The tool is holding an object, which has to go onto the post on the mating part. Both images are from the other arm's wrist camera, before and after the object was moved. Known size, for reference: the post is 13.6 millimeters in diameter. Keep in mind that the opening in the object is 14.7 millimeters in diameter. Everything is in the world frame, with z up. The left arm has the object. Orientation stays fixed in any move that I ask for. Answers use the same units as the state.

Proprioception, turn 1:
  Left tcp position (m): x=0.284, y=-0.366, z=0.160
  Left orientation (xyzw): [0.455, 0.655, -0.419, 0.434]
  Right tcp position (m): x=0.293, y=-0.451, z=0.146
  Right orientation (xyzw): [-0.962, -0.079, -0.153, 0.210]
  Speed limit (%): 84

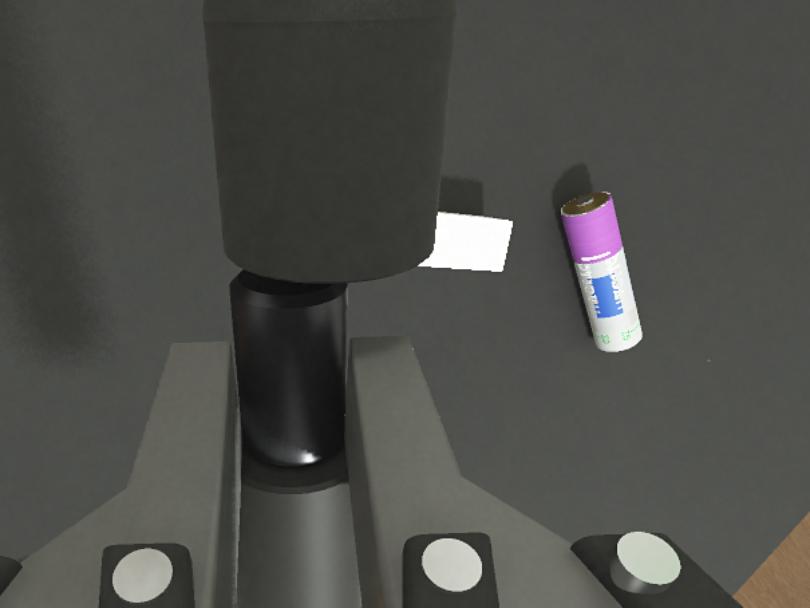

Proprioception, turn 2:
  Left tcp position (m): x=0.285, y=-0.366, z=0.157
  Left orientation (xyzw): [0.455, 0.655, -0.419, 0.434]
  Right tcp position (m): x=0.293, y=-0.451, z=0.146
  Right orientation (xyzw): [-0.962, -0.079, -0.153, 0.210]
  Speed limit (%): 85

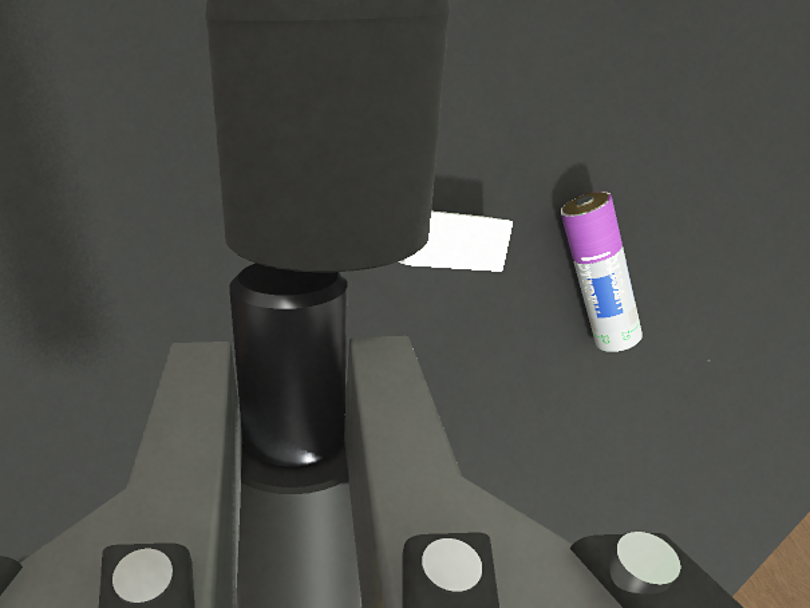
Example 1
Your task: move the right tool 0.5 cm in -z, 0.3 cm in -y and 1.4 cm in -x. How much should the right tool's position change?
x=-0.014, y=-0.003, z=-0.005

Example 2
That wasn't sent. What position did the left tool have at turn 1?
x=0.284, y=-0.366, z=0.160
